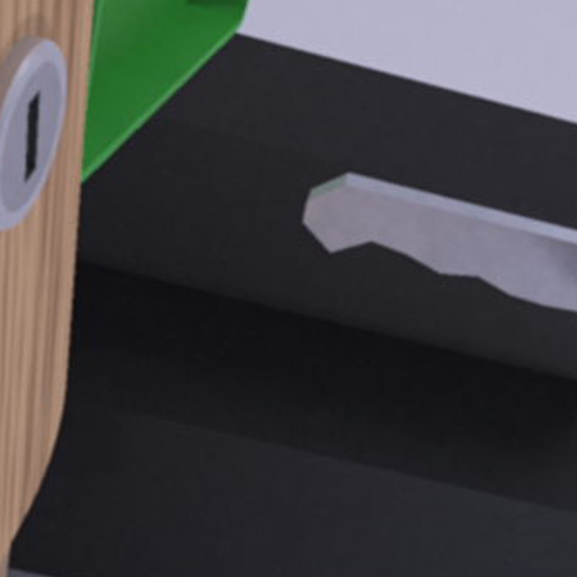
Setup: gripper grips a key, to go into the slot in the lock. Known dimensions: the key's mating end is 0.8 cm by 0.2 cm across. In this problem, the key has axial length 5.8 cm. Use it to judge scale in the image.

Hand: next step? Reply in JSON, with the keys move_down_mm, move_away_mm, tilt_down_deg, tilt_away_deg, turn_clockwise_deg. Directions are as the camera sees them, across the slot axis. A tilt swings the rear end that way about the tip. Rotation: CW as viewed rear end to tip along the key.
{"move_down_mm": 0.1, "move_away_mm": -0.1, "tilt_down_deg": 0, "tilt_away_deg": 0, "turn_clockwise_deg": 0}
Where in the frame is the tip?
[307, 205]
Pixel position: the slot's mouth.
[31, 137]
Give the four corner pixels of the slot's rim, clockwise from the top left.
[39, 88], [35, 168], [23, 184], [27, 103]
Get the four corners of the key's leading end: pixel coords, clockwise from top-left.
[311, 189], [307, 209], [303, 221], [307, 201]
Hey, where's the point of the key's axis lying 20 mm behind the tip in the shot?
[516, 257]
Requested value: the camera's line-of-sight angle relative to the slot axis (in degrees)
74°
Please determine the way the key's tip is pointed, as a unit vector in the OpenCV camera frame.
[-0.96, -0.24, -0.12]
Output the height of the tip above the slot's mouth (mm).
25.2 mm
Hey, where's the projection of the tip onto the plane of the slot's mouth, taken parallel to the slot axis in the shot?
[32, 136]
